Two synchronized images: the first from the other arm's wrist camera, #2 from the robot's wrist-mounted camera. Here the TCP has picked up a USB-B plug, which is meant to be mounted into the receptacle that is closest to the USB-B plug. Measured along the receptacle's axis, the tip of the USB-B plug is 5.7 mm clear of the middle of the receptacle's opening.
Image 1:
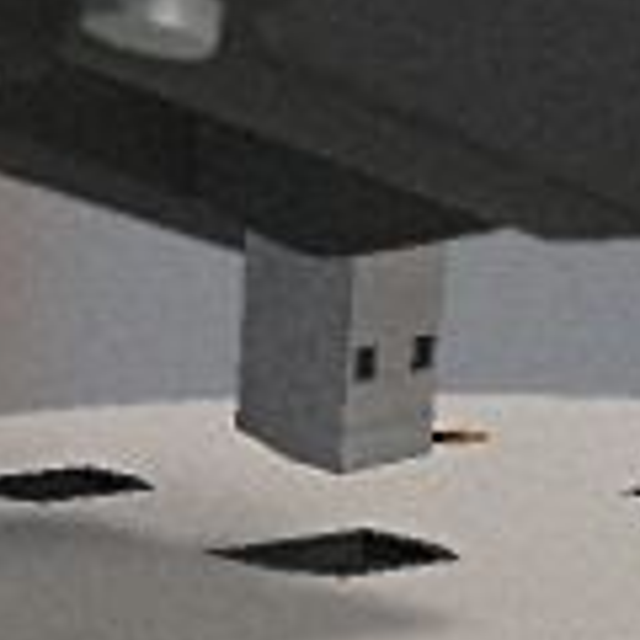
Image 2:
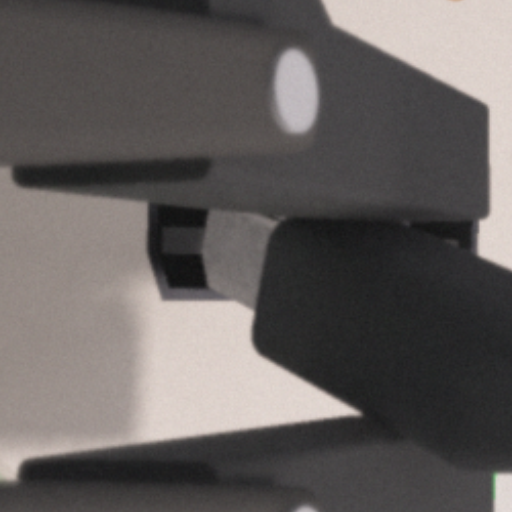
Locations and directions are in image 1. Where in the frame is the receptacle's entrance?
(342, 554)
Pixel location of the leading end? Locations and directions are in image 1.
(341, 442)
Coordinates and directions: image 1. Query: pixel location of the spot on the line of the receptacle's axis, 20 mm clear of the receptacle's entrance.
(338, 156)
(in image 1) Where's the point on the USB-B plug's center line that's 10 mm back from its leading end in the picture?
(354, 252)
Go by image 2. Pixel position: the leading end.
(244, 244)
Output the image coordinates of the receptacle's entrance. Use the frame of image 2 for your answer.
(200, 241)
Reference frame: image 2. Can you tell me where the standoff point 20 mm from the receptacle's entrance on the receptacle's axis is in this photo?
(363, 253)
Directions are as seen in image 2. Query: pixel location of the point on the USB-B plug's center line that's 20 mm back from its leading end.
(392, 317)
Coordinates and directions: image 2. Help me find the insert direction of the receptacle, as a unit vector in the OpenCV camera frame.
[-0.79, -0.09, 0.60]
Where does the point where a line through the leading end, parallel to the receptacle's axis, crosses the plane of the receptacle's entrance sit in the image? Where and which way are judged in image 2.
(200, 241)
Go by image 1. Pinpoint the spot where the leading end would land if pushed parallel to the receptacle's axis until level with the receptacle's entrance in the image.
(342, 554)
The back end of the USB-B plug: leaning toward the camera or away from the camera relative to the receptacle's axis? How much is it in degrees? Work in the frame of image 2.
4.3° toward
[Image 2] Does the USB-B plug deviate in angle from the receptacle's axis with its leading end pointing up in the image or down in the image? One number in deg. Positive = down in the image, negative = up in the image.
-13.4
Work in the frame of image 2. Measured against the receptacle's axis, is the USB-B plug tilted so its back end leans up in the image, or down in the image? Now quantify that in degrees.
13.4° down
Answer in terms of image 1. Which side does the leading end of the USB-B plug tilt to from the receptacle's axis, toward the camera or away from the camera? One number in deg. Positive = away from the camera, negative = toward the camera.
13.4
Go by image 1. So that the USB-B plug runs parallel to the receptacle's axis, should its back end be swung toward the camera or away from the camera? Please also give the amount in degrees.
13.4° away
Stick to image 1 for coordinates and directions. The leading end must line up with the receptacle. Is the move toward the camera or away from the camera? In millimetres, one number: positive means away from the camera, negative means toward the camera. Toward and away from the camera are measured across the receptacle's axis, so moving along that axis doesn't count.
0.0
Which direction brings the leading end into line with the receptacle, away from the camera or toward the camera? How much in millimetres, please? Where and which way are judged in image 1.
0.0 mm
